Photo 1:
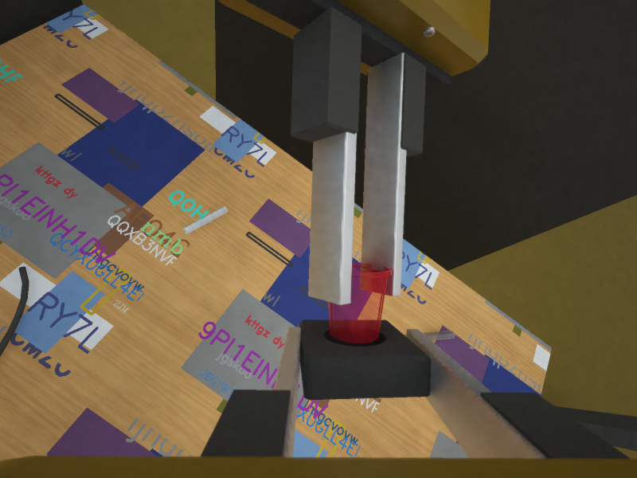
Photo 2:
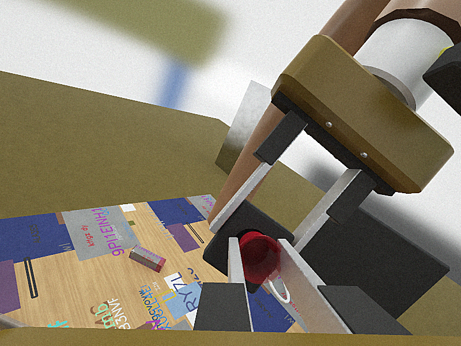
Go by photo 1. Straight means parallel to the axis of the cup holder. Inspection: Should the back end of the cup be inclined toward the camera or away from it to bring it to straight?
The back end should be inclined 3° away from the camera.

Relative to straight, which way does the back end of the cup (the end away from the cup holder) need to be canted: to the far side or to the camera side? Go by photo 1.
Far side

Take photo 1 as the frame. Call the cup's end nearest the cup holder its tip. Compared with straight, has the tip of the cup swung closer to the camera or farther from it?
farther

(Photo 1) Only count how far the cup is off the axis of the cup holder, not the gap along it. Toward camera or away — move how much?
2.5 mm away from the camera.

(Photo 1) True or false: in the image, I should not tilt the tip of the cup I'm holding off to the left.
True

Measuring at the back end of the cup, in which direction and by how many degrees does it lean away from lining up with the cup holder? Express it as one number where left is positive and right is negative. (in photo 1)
-2°

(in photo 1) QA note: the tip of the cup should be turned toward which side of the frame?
Right
